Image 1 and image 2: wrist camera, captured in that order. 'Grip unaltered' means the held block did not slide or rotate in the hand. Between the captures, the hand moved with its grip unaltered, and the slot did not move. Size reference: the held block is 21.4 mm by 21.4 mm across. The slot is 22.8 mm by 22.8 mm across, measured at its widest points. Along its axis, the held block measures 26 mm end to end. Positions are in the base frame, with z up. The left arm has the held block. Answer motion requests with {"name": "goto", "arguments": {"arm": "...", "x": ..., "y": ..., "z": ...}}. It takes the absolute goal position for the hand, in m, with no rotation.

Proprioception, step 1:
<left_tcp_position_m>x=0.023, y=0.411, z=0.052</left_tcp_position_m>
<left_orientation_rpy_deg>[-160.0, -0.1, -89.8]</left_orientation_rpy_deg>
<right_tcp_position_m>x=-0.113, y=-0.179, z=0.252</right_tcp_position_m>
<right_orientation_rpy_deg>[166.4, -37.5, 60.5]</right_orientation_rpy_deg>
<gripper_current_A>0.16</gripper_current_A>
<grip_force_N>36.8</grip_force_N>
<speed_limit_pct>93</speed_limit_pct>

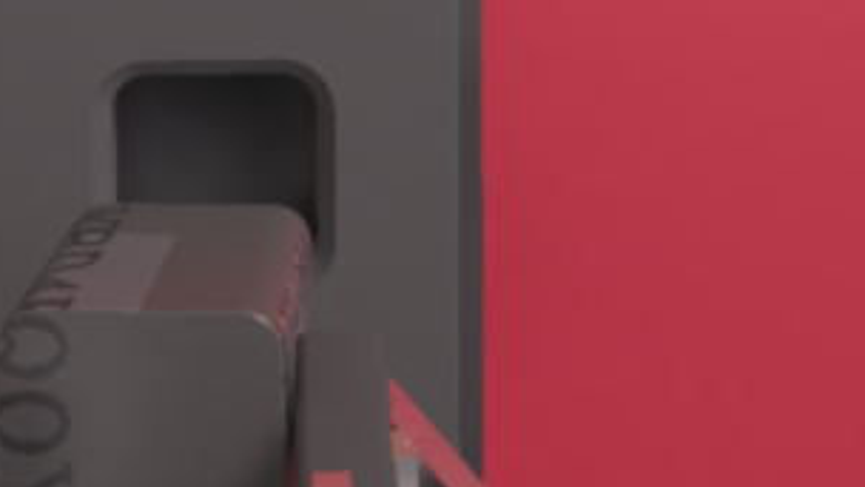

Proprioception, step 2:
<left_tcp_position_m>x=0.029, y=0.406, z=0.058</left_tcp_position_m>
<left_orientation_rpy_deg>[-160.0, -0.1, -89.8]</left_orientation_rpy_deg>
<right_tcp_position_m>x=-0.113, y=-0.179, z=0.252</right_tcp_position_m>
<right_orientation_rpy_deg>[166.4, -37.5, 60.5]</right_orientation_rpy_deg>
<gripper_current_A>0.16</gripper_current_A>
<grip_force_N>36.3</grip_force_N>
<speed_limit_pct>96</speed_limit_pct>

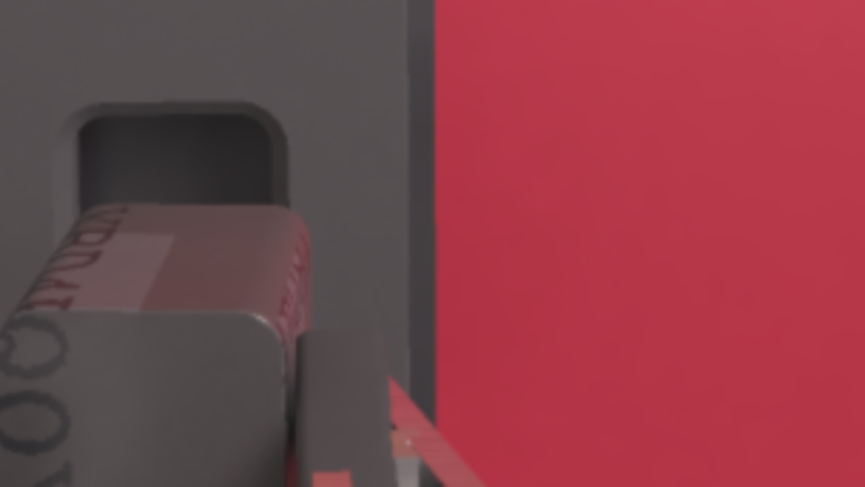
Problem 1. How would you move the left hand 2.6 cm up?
{"name": "goto", "arguments": {"arm": "left", "x": 0.029, "y": 0.406, "z": 0.084}}

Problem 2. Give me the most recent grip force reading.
36.3 N

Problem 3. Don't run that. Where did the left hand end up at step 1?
x=0.023, y=0.411, z=0.052
